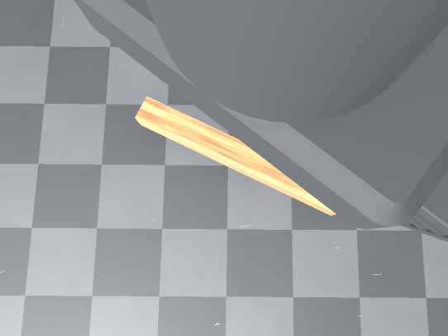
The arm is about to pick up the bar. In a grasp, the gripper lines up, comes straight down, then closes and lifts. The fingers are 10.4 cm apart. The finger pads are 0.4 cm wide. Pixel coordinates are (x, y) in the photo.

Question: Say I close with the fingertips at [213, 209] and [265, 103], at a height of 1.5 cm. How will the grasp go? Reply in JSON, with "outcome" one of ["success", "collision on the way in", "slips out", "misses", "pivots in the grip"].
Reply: {"outcome": "success"}
